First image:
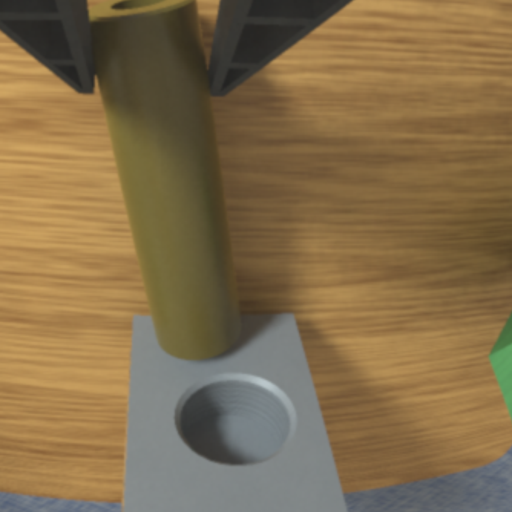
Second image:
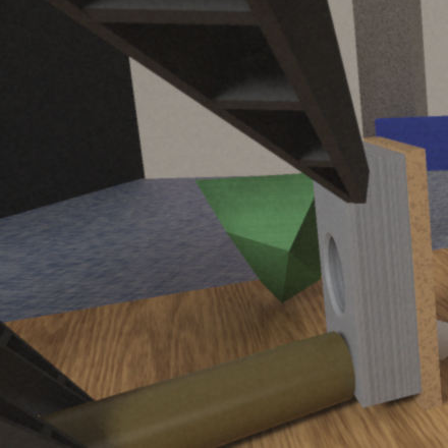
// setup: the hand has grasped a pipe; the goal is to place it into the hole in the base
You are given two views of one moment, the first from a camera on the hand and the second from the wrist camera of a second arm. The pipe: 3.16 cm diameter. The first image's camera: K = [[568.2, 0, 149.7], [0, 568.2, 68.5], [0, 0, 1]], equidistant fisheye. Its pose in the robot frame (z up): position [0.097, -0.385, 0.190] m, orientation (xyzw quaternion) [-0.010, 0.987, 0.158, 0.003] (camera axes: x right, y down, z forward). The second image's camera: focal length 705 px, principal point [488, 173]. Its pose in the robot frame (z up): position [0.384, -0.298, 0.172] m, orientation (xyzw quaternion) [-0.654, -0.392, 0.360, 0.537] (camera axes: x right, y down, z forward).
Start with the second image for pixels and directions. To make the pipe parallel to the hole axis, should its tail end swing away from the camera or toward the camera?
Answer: Away
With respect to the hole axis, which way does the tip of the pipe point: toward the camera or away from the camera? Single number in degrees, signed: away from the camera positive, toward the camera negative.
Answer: 10
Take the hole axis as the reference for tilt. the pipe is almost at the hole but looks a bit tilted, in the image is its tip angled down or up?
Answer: its tip is angled up.
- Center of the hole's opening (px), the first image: [236, 416]
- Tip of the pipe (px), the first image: [198, 329]
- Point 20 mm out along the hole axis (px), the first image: [243, 378]
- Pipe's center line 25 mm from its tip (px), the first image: [189, 279]
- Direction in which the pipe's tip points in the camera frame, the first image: [0.17, 0.94, 0.30]
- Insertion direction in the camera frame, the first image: [-0.02, 0.95, 0.31]
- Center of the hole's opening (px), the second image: [333, 275]
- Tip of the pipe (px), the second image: [339, 365]
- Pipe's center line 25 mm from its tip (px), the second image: [286, 382]
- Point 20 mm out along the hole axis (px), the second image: [289, 283]
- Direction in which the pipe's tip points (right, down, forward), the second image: [0.80, -0.14, 0.58]
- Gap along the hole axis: 3 mm
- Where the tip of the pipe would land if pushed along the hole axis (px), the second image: [346, 363]
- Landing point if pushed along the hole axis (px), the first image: [197, 335]
